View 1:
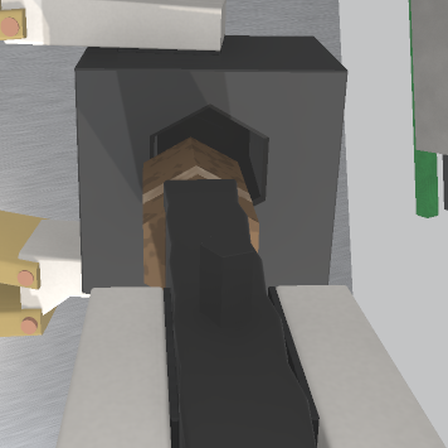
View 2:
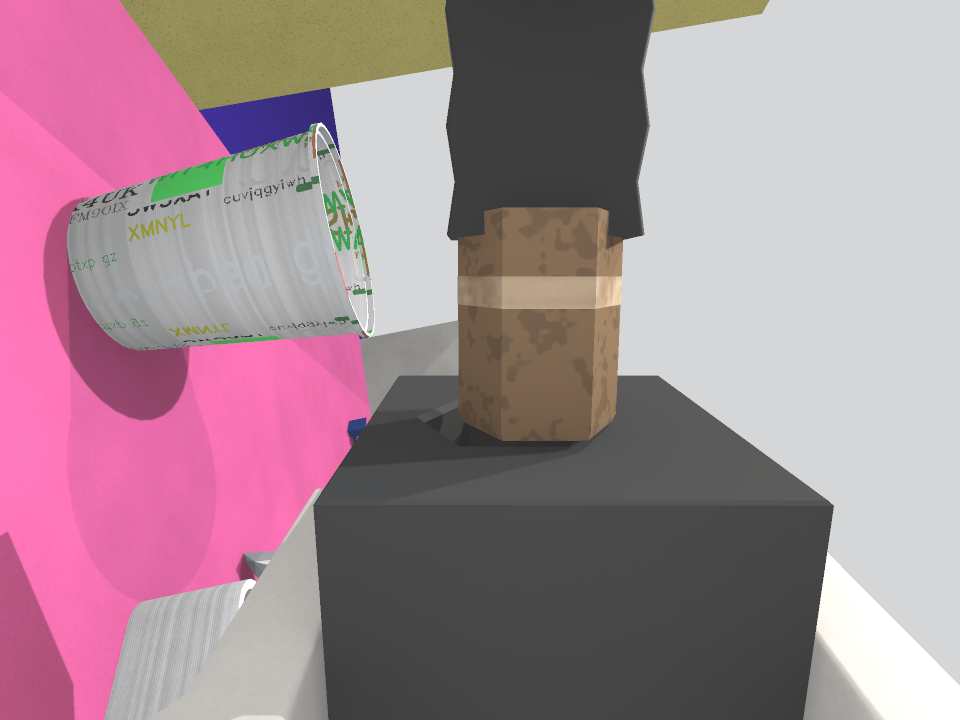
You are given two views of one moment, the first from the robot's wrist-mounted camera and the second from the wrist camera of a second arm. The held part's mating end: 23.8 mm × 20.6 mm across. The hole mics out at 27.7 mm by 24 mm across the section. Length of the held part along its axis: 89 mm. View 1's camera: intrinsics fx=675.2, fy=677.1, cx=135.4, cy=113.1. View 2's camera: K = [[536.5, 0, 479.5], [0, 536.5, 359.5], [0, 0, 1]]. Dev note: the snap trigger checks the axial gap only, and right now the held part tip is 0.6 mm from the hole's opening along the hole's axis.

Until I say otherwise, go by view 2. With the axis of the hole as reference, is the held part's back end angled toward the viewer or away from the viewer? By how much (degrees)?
3 deg away

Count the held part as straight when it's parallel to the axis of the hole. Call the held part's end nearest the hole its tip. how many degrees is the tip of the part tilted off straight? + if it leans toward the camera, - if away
+3°

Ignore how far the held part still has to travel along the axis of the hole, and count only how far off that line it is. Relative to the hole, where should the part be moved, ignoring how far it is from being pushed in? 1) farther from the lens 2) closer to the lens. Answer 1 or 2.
1

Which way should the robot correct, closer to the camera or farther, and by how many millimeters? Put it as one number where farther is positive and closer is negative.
+4 mm
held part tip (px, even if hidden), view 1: (189, 185)
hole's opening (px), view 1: (208, 168)
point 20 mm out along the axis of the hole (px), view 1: (212, 207)
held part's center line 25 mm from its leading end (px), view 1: (198, 239)
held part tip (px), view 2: (537, 421)
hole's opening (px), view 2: (510, 417)
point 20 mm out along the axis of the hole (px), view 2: (511, 291)
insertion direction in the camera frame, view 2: [0.00, 0.98, 0.20]
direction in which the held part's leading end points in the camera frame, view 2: [0.00, 0.99, 0.16]
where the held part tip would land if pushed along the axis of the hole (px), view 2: (537, 425)
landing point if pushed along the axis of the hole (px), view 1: (189, 184)
